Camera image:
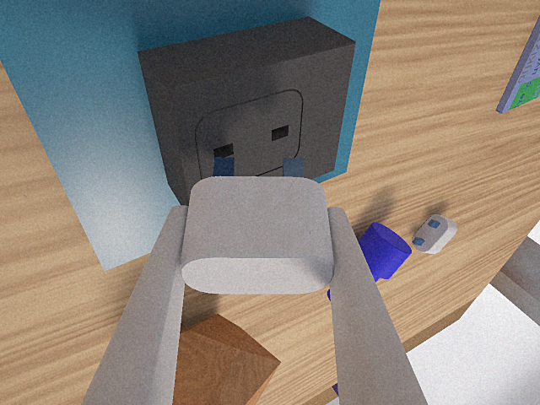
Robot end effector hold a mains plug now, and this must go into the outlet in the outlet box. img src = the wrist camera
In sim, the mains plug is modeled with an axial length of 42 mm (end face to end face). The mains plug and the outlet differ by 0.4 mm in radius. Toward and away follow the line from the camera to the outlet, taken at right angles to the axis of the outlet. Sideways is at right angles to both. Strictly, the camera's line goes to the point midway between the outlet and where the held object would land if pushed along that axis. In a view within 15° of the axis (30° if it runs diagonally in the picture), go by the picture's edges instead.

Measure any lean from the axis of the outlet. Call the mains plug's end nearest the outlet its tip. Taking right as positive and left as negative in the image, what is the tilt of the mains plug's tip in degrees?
29°
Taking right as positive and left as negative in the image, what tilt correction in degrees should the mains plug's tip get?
-29°
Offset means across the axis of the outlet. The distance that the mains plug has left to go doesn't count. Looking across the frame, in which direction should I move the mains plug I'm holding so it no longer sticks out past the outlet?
To the right.
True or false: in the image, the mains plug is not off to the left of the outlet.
False
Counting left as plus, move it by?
-2.9 mm
